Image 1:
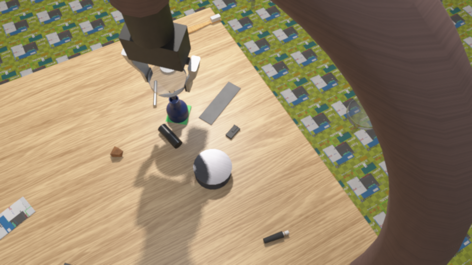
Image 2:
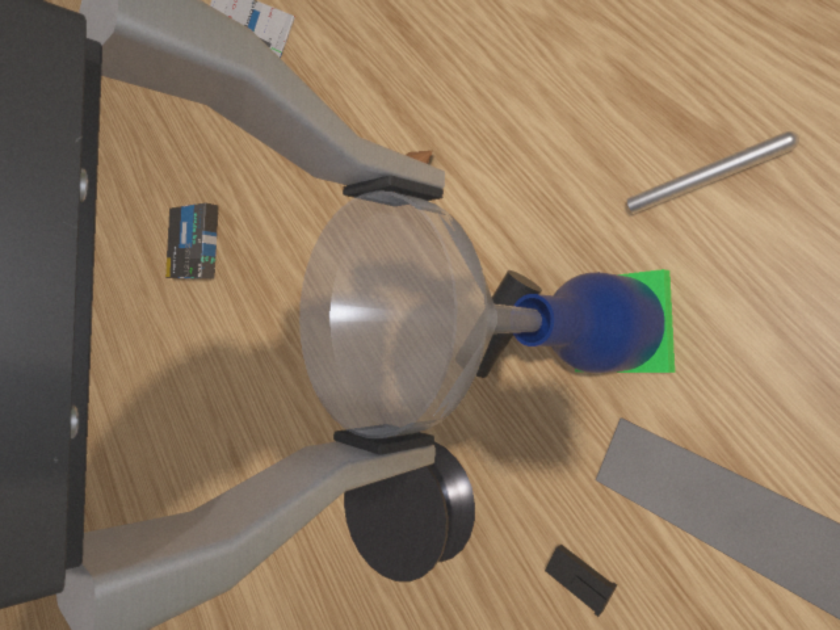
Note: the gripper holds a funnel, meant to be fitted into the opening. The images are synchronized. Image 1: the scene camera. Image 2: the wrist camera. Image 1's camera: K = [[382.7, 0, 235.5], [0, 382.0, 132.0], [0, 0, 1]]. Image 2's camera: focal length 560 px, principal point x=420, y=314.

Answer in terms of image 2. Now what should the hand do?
It's lined up and straight, so slide it straight in.
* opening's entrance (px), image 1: x=173, y=99
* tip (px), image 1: x=173, y=97
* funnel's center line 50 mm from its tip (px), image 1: x=169, y=83
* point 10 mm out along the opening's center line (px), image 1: x=172, y=96
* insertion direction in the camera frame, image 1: [-0.01, 0.36, 0.93]
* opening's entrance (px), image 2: x=531, y=320
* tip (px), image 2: x=532, y=320
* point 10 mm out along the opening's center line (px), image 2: x=513, y=319
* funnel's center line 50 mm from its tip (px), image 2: x=426, y=316
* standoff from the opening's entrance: 2.0 mm
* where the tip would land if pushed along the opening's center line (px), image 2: x=535, y=320
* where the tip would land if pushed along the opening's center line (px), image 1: x=174, y=98
